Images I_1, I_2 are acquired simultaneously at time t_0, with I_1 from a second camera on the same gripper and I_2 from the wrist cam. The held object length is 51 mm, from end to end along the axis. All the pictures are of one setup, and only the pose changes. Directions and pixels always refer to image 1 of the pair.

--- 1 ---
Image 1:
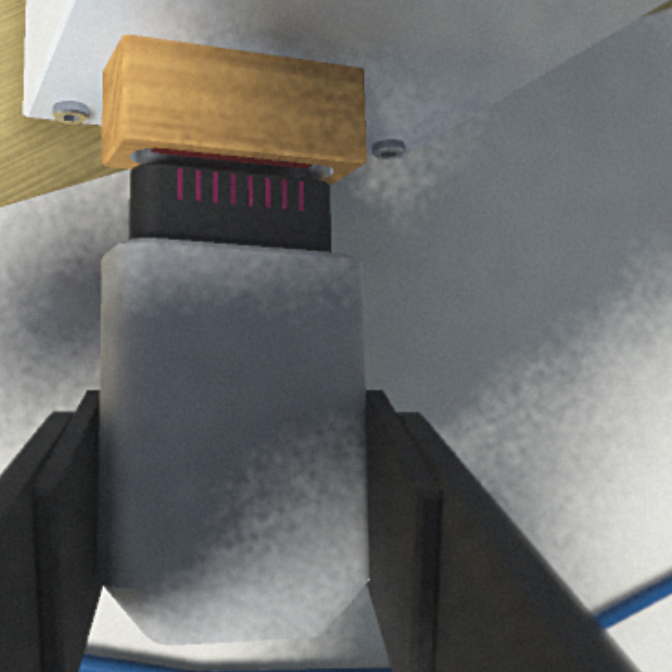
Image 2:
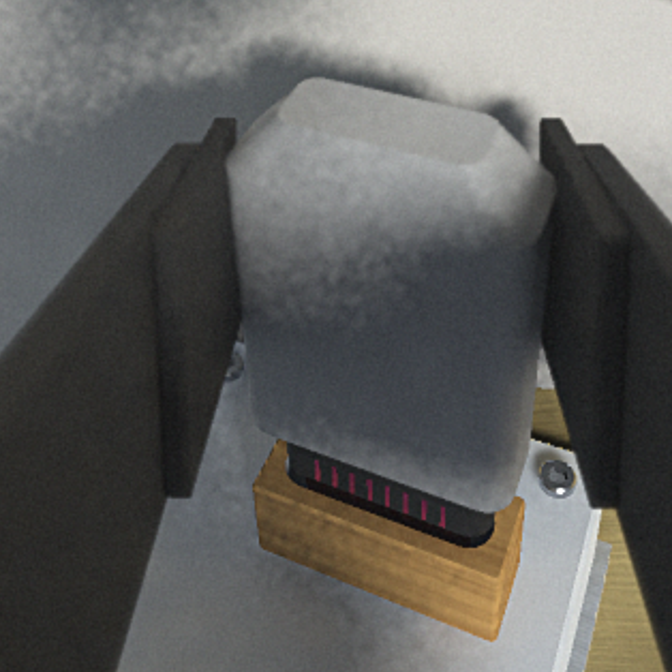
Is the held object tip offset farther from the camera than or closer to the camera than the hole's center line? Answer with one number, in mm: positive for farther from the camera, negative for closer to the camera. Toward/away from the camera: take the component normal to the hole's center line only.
0

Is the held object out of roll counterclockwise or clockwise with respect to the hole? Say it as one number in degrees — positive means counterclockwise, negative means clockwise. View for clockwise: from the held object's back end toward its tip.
0

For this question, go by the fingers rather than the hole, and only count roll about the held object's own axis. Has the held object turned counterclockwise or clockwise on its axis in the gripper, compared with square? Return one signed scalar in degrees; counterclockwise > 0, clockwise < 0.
-21

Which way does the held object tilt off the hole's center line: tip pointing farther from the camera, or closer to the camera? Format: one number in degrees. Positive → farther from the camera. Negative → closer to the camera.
0

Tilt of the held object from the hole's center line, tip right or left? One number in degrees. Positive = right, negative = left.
0

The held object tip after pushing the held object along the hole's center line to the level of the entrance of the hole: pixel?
[232, 165]

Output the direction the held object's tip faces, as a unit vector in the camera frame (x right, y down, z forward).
[0.01, -0.99, 0.15]

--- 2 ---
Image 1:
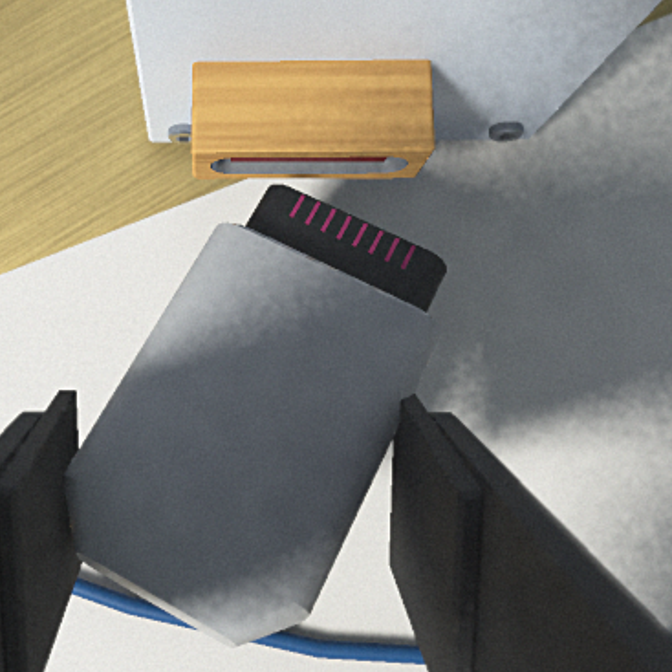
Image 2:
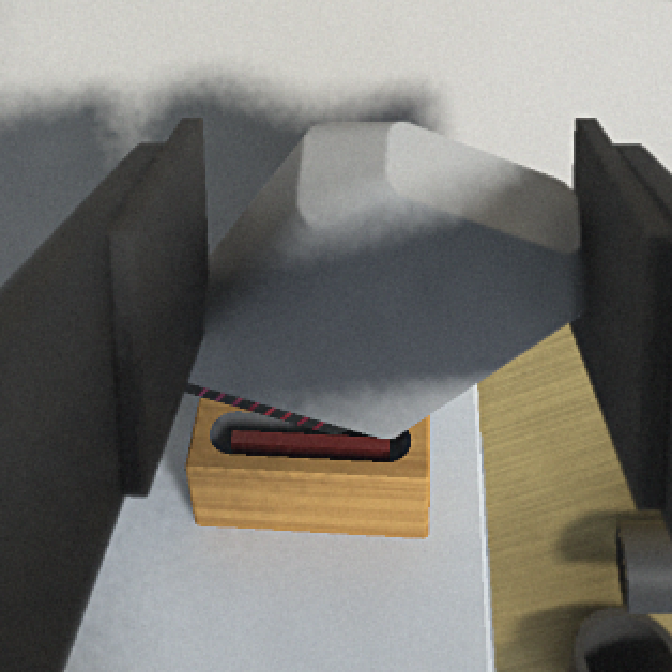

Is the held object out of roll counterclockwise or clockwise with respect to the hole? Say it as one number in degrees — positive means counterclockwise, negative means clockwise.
2

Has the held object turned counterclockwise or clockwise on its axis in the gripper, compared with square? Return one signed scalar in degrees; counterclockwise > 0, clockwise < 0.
-4

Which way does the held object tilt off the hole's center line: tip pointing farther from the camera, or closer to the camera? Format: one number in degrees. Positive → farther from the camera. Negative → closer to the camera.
20

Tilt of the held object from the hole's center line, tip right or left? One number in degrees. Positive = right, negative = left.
26

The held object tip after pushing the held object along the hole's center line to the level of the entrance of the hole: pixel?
[353, 165]

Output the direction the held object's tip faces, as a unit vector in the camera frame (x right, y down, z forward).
[0.49, -0.80, 0.36]
